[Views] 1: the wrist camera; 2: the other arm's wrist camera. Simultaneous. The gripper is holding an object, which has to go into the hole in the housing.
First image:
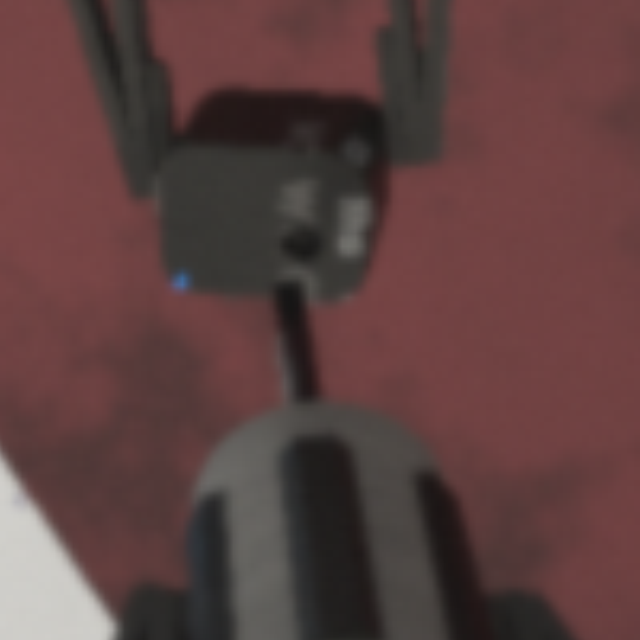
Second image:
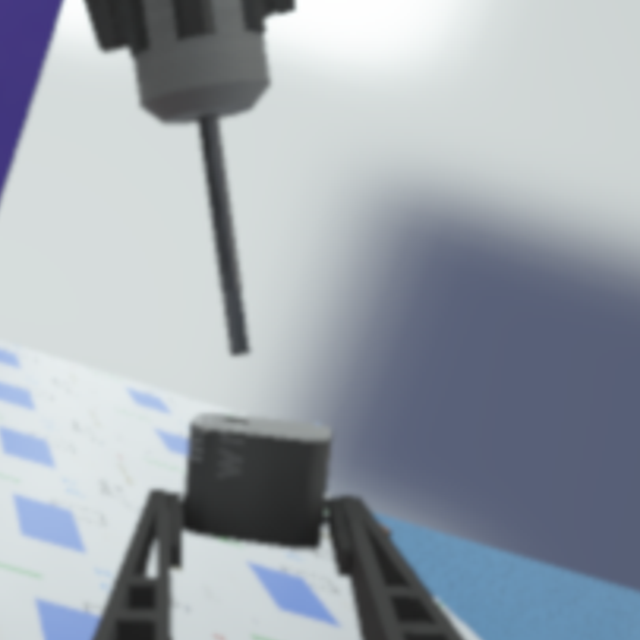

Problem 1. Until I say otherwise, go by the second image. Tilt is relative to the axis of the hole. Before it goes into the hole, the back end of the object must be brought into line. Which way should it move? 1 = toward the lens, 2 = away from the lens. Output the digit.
1
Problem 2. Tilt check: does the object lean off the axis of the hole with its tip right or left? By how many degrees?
right, 12.5°
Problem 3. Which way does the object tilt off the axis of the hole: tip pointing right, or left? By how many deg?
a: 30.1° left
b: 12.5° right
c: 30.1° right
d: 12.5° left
b
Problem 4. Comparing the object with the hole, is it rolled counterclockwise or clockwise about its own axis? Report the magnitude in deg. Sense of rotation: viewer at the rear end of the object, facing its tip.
Can't tell exactly from this view: probably between 9.0° clockwise and 38.0° counterclockwise. A closer look or another angle would help.
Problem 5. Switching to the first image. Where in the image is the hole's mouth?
(303, 246)
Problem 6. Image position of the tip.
(288, 292)
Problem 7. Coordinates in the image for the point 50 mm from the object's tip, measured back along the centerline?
(330, 584)
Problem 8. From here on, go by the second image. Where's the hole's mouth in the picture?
(235, 420)
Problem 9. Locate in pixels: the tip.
(240, 354)
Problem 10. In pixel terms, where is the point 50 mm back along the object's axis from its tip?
(195, 27)
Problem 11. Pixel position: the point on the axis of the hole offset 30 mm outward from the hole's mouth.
(252, 223)
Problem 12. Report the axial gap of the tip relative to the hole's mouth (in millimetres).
10.1 mm
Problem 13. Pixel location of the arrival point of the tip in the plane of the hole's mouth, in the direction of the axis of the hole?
(234, 420)
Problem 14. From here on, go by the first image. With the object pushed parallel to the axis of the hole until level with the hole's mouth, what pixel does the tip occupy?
(305, 248)
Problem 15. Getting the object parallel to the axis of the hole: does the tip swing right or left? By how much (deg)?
right, 12.1°
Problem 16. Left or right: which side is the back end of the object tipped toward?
Right
